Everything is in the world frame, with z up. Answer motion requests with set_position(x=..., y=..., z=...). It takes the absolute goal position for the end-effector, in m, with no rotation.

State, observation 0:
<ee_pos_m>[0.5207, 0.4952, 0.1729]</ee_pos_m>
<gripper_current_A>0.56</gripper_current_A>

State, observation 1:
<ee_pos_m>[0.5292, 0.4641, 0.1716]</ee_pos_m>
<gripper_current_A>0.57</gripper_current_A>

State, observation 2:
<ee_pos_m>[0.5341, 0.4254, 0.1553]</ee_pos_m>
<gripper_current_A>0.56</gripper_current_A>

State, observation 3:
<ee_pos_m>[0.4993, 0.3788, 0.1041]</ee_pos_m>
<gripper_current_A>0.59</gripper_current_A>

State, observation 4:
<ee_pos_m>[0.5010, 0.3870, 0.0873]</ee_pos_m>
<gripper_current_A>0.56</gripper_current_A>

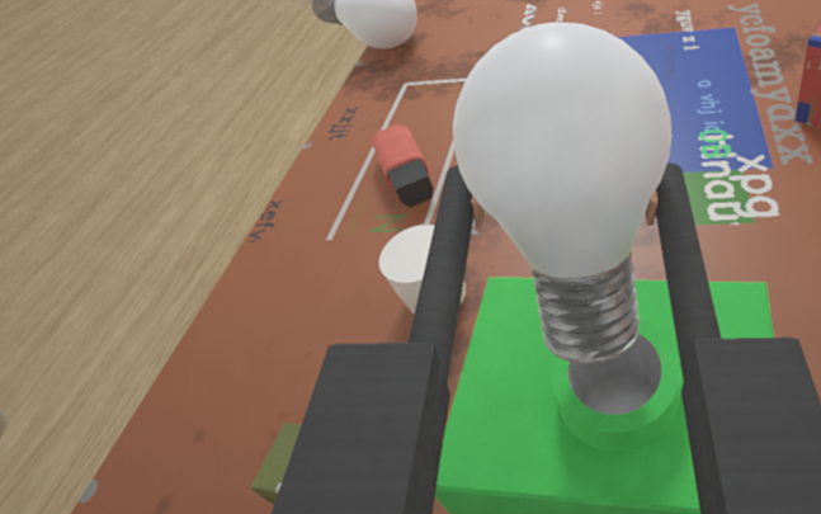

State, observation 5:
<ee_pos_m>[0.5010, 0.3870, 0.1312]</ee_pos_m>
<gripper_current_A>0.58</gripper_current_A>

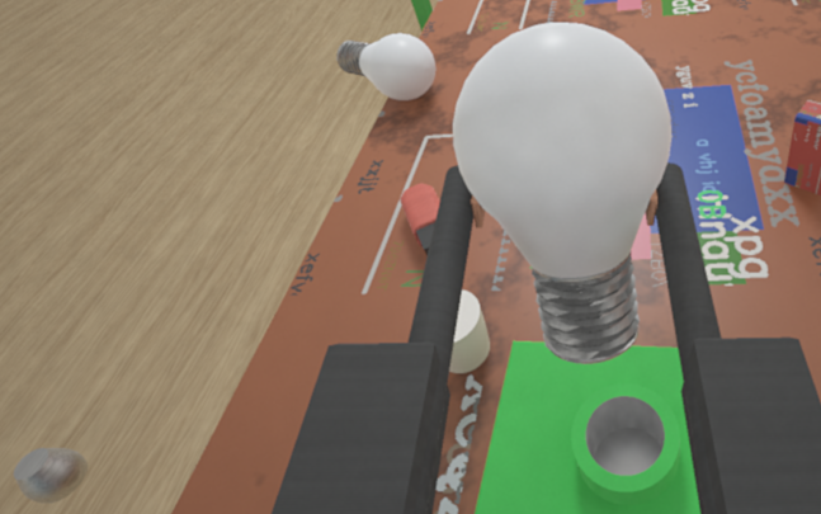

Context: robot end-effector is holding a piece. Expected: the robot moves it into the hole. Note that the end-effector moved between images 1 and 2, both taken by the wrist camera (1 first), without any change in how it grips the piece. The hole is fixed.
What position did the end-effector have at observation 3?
[0.4993, 0.3788, 0.1041]

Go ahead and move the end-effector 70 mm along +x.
set_position(x=0.5710, y=0.3870, z=0.1312)

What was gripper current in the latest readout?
0.58 A
